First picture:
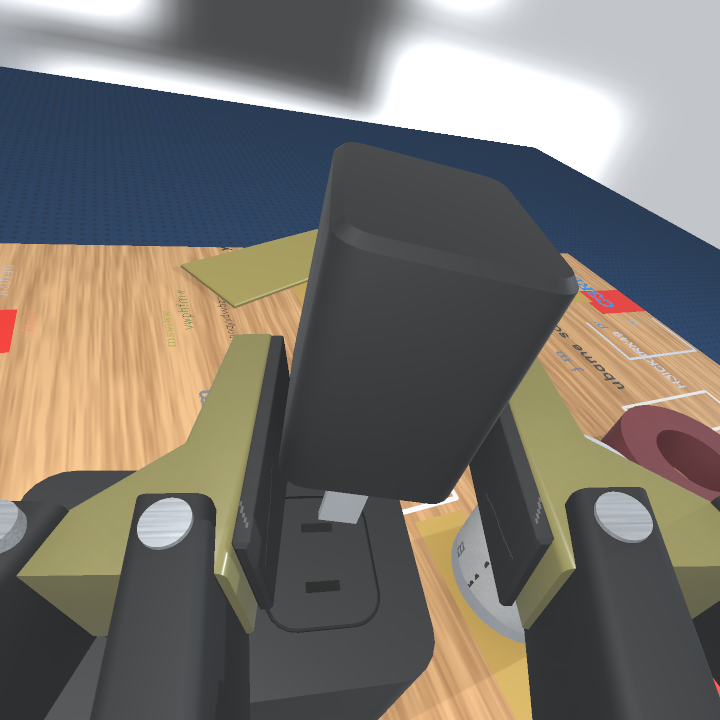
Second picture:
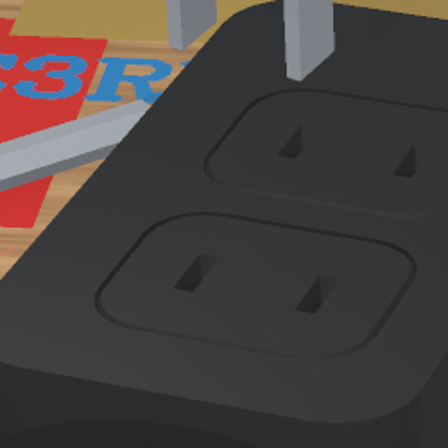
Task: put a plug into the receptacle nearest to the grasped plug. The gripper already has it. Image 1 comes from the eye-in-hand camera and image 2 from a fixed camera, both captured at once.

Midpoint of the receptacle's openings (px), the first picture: (319, 555)
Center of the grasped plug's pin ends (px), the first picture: (337, 486)
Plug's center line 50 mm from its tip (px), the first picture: (436, 214)
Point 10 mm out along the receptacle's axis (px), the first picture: (328, 530)
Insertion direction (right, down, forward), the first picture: [-0.22, 0.75, 0.63]
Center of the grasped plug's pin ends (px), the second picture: (251, 52)
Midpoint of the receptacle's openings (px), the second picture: (256, 283)
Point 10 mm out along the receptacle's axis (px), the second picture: (252, 193)
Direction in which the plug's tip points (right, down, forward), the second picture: [0.01, 0.81, 0.59]
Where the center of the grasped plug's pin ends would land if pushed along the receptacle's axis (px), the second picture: (262, 278)
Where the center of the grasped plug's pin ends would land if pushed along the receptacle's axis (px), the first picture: (314, 555)
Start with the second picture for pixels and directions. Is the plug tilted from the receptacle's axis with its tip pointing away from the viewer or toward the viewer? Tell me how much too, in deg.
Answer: Away, 1°
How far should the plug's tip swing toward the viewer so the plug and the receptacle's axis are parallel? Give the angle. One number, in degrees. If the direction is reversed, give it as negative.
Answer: 1
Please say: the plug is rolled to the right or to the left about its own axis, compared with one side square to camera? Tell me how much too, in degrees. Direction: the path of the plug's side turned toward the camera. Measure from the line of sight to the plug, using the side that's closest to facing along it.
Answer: Left, 32°
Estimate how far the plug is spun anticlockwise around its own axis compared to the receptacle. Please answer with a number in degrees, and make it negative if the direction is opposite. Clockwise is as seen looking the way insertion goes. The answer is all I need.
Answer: -9
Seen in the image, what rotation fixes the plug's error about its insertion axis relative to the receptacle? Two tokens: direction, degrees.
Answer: anticlockwise 9
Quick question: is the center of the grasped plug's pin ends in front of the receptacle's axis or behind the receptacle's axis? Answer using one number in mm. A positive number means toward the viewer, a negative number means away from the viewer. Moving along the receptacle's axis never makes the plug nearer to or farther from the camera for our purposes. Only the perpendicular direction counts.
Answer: -1
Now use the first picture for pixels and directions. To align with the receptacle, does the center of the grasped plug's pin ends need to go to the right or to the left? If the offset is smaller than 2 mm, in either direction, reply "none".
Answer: none
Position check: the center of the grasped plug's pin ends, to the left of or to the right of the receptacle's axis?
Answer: Left
